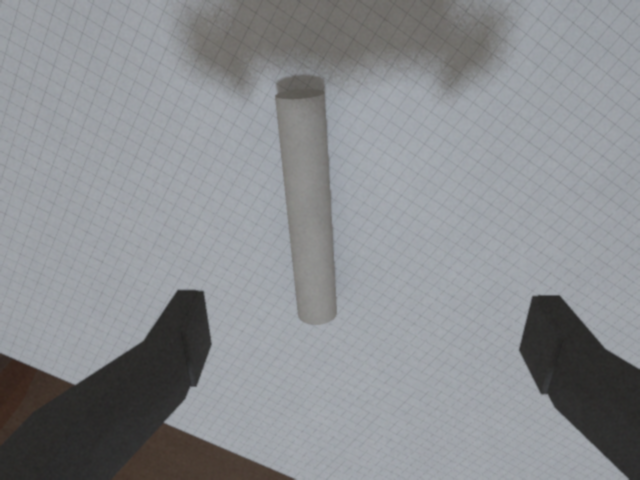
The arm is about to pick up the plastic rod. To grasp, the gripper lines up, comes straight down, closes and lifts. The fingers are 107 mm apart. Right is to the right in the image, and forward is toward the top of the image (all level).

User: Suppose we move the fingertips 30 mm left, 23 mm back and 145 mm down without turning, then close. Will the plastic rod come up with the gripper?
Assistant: No.

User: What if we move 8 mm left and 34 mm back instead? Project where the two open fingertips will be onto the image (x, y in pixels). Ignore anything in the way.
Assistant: (197, 389) and (483, 395)

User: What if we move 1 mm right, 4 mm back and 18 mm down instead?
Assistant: (224, 295) and (509, 300)

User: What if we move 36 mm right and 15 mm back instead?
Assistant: (312, 353) and (619, 359)

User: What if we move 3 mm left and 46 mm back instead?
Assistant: (213, 411) and (492, 418)

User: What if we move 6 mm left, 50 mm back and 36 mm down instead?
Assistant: (227, 357) and (461, 361)

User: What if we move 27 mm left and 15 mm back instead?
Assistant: (137, 348) and (437, 354)

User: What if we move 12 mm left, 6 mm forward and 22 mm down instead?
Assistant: (189, 269) and (473, 272)
